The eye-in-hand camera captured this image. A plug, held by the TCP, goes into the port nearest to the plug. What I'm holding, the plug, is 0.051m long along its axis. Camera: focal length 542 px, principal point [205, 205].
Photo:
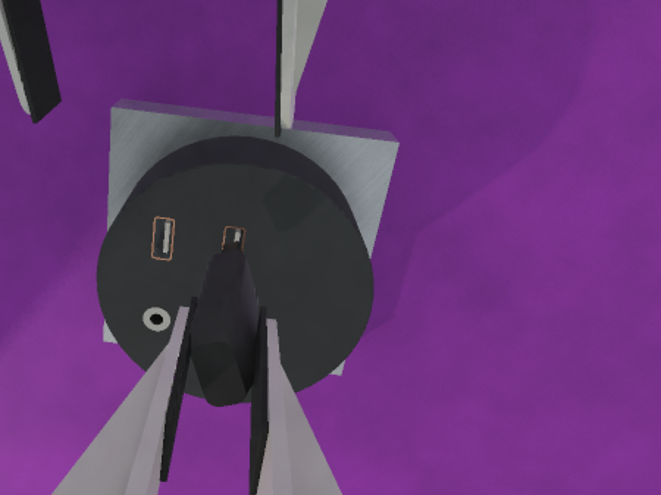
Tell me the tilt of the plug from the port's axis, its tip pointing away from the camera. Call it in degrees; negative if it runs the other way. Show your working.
If it were straight, the plug would be seen about 28° from end-on
It's seen about 24° from end-on
Its rear end leans 28 - 24 = 4° closer to the camera, so its tip points farther from the camera
Final answer: 4
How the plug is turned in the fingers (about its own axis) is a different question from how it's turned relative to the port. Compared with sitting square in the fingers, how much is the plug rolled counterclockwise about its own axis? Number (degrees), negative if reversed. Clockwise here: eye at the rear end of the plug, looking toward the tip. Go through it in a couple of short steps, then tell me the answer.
Across its tip, its midline runs from [228, 263] to [244, 260]
Square in the fingers, that would run from [228, 260] to [245, 263]
So it's rolled about 23° counterclockwise
Final answer: 23
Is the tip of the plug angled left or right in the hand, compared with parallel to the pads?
right
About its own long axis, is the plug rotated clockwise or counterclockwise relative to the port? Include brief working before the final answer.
Across its tip, its midline runs from [228, 263] to [244, 260]
Matched to the port, that would run from [228, 260] to [245, 263]
So it's rolled about 23° counterclockwise
Final answer: counterclockwise
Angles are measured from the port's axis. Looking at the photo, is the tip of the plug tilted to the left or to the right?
To the right.
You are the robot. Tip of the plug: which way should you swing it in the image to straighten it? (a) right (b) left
b
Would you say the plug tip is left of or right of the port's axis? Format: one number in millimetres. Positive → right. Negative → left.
1.5
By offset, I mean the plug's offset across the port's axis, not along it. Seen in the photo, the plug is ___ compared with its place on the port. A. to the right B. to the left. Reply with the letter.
A
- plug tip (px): [236, 261]
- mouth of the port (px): [232, 248]
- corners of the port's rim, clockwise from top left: [226, 227], [244, 229], [238, 268], [221, 266]
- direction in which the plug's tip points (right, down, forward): [0.12, -0.31, 0.94]
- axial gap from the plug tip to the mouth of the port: 7.1 mm
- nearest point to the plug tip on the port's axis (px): [231, 260]
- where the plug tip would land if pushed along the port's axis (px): [237, 250]
